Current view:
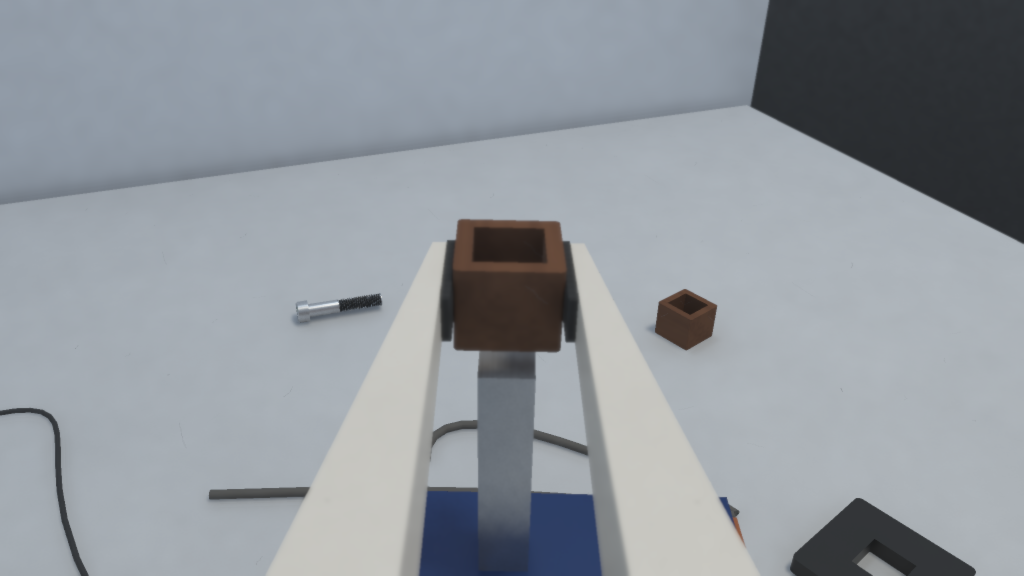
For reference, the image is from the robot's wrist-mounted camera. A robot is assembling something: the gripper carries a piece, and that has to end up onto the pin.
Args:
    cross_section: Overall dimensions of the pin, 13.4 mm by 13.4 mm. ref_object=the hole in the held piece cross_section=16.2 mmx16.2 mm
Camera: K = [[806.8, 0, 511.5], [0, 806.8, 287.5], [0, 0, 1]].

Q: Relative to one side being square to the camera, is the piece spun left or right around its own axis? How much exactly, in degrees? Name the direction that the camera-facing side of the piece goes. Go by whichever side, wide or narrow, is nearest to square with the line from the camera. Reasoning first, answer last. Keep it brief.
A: Across its leading end, its midline runs from [455, 321] to [557, 323]
Square to the camera, that would run from [455, 320] to [557, 323]
So it's rolled about 1° right
Final answer: 1° right
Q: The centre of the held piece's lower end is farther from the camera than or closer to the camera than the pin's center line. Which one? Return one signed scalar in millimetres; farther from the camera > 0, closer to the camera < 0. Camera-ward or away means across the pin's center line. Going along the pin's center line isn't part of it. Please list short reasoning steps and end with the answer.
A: Leading end at [506, 322], pin at [507, 360]
Gap along the axis ≈ 8.1 mm
Pushed straight on, it lands at [506, 350]
Its miss has a component of 10.7 px farther from the camera
Scale that way ≈ 2.49 px/mm
Offset = 10.7 / 2.49 = 4.3 mm
Final answer: 4.3
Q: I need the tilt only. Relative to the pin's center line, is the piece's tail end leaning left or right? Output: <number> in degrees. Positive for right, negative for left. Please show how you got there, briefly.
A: Leading end at [506, 322]
20 mm back along its center line: [509, 247]
If it were straight, that would be at [508, 247]
The difference has a component of 1.1 px right
At about 4.51 px/mm, that's 1.1 / 4.51 = 0.2 mm
Its tail end leans asin(0.2 / 20) = 1° that way, so its leading end points left
Final answer: 1
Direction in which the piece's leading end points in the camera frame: [-0.03, 0.85, 0.52]
